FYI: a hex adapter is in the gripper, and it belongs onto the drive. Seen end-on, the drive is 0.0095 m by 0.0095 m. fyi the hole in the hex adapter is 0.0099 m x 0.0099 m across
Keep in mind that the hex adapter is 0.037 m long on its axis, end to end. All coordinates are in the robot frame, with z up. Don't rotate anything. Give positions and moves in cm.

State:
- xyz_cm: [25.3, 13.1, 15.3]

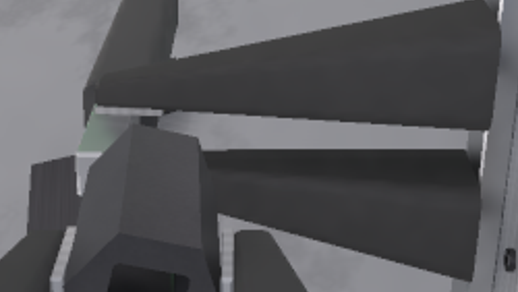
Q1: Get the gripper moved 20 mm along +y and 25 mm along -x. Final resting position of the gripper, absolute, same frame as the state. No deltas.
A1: [22.8, 15.1, 15.3]
